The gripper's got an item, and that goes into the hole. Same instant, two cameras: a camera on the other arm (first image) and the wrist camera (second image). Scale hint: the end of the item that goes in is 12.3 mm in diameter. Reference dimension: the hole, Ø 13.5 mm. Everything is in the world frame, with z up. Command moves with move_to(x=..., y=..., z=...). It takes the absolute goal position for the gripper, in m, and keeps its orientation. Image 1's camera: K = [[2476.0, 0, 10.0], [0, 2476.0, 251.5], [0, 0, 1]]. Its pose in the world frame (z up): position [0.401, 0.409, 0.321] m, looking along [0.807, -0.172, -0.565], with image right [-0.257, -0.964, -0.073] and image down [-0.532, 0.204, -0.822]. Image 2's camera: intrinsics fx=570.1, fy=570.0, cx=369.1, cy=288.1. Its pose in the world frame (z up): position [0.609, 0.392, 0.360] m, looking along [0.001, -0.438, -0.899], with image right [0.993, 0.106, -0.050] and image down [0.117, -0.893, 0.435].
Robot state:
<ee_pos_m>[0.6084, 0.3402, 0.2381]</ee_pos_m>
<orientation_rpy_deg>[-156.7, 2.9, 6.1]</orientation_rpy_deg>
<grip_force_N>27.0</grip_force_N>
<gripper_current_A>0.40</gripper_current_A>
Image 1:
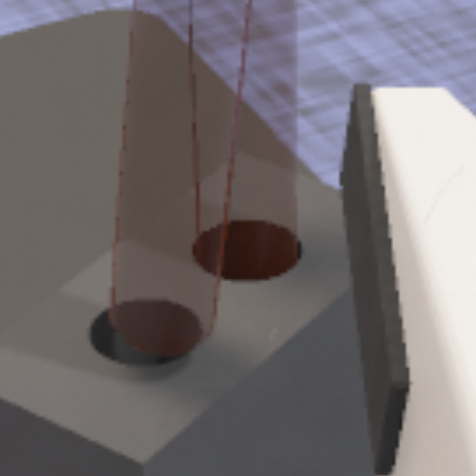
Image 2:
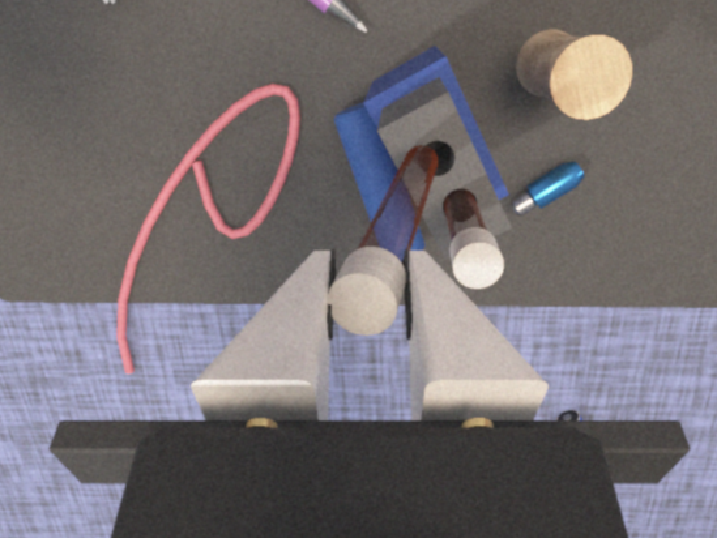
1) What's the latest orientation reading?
[-156.7, 2.9, 6.1]
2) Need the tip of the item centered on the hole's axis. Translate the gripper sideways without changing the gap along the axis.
move_to(x=0.6143, y=0.3405, z=0.2381)
